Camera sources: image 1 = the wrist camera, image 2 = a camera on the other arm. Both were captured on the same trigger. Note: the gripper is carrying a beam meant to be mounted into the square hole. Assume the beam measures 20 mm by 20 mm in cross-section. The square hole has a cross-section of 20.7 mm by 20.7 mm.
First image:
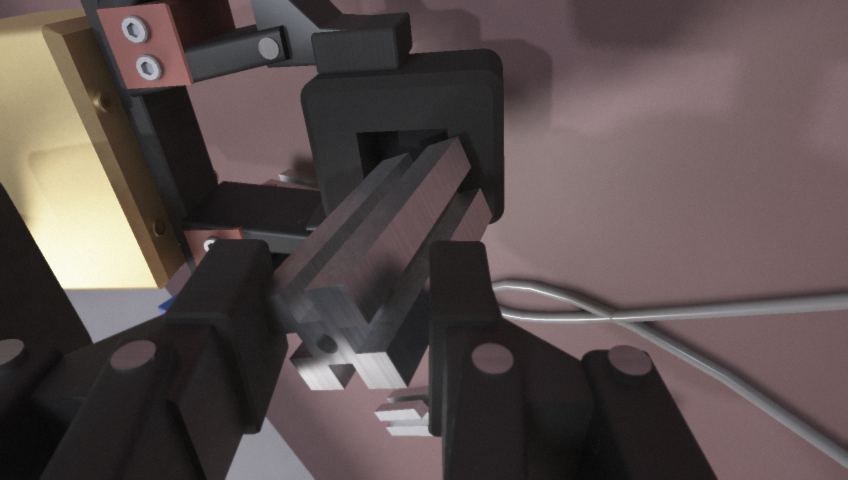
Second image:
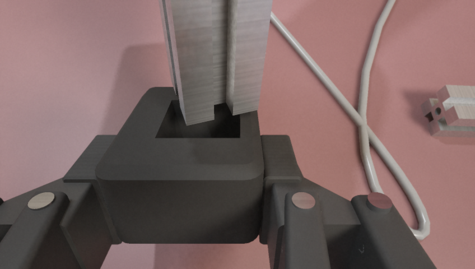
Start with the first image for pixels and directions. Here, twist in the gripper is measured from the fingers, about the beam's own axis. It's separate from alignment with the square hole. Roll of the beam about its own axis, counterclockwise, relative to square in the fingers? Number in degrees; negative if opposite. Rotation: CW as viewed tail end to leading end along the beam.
27
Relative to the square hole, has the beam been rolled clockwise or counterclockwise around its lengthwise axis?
counterclockwise
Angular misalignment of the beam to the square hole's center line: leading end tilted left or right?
right
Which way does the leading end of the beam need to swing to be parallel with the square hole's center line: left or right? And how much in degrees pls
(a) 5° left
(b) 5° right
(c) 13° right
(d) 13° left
d
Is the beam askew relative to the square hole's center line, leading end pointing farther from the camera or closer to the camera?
closer
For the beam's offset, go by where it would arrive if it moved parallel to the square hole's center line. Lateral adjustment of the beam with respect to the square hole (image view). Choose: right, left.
Left
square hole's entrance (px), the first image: (406, 173)
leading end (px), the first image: (436, 188)
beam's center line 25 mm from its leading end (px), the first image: (392, 250)
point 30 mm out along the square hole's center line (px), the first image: (381, 241)
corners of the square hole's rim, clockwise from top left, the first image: (356, 132), (447, 128), (452, 211), (369, 213)
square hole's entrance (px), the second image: (202, 116)
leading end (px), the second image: (212, 94)
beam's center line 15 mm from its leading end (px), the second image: (211, 47)
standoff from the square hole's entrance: 3.3 mm
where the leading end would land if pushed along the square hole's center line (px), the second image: (213, 104)
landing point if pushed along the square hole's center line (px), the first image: (438, 182)
